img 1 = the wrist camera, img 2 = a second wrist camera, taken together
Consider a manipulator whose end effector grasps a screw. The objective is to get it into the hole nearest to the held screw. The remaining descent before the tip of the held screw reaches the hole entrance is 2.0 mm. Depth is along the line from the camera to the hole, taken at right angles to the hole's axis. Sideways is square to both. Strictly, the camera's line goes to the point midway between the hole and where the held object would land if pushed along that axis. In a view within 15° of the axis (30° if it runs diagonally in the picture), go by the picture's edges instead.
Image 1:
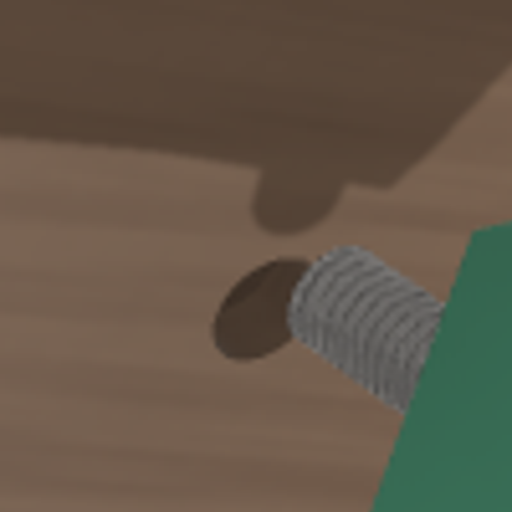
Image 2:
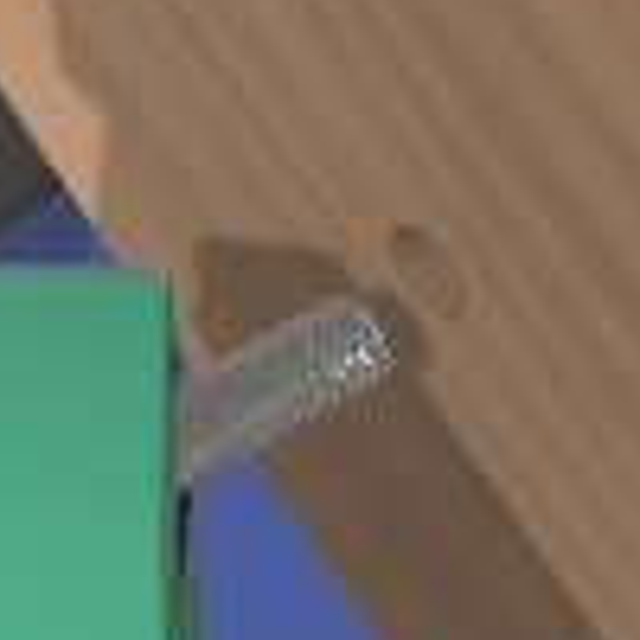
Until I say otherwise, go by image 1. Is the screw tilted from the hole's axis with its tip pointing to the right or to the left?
left
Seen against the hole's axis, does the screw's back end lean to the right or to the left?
right
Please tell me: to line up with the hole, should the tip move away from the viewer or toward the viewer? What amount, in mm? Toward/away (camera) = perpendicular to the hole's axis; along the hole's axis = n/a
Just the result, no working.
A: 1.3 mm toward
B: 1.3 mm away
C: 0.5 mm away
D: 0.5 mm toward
B
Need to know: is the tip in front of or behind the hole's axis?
in front
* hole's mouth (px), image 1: (267, 309)
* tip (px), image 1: (329, 292)
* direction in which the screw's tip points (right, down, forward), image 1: [-0.76, -0.41, 0.50]
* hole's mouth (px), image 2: (429, 271)
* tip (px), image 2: (363, 334)
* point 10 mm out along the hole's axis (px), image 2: (192, 451)
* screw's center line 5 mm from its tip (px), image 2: (229, 409)
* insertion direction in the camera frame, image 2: [0.66, -0.45, 0.60]
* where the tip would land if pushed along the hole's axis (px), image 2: (410, 299)
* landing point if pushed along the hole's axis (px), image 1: (288, 247)
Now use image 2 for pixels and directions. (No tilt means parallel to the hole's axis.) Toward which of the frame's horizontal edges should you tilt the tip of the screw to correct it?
Toward the top edge
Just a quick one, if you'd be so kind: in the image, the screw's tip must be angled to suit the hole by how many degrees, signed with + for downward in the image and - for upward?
-7°
